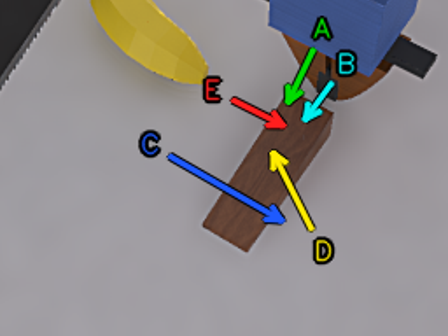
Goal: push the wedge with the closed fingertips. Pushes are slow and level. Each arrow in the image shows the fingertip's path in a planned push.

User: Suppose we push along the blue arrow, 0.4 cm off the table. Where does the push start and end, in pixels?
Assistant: From (170, 156) to (281, 220)

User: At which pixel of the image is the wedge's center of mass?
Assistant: (279, 157)

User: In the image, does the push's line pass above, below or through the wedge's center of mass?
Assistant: Below it

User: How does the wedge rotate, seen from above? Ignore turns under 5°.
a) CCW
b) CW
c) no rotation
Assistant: a
